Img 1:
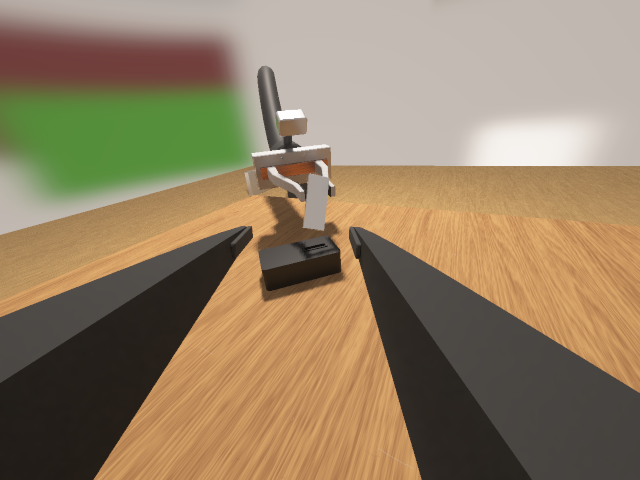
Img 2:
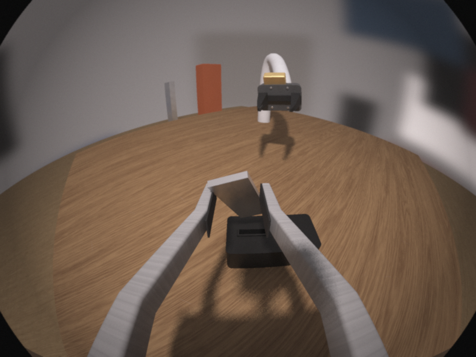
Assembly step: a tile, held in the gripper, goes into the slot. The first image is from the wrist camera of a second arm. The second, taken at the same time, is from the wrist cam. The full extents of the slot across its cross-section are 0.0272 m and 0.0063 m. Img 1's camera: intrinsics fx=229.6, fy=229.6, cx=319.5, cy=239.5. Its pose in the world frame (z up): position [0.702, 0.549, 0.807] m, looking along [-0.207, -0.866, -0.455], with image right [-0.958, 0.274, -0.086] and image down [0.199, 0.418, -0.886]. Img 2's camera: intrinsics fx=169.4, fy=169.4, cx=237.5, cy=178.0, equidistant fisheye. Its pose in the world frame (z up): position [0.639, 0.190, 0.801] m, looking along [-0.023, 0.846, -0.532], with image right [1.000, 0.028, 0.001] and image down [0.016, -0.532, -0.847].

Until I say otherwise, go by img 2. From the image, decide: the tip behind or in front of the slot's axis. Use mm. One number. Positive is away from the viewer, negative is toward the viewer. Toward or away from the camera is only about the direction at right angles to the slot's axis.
2
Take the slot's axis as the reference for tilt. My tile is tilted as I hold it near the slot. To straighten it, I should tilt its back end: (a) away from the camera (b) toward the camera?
a
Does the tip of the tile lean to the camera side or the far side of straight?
It leans to the far side, by 30°.
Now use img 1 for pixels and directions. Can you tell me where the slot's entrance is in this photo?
(314, 246)
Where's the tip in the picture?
(313, 229)
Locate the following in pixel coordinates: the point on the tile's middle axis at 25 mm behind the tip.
(315, 209)
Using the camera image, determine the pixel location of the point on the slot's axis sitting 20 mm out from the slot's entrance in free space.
(313, 232)
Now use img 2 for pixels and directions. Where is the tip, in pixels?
(253, 213)
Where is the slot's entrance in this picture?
(252, 231)
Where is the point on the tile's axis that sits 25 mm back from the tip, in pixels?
(246, 203)
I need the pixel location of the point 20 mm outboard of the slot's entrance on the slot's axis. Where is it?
(253, 217)
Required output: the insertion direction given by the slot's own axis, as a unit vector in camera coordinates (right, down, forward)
[0.00, 0.85, 0.53]
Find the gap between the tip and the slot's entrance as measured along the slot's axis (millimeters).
24
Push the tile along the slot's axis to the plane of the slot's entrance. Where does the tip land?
(252, 230)
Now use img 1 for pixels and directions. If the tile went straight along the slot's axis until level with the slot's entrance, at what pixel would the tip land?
(315, 247)
